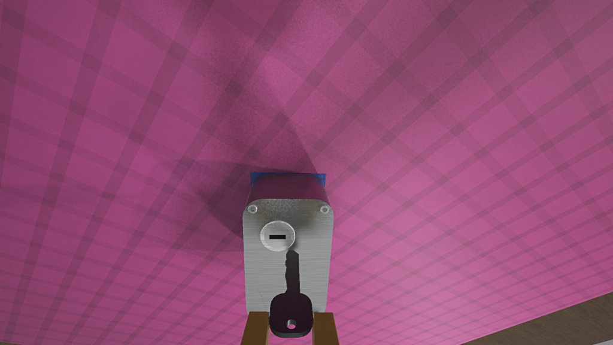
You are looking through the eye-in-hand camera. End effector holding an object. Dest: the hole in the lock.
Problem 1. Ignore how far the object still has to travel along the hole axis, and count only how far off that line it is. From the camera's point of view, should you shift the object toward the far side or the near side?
The near side

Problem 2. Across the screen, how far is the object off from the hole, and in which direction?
7.3 mm to the right

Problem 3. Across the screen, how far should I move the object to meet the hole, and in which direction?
7.3 mm to the left

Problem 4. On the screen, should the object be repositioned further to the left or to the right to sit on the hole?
It should be repositioned further to the left.

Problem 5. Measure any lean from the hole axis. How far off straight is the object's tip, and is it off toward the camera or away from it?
10°, toward the camera
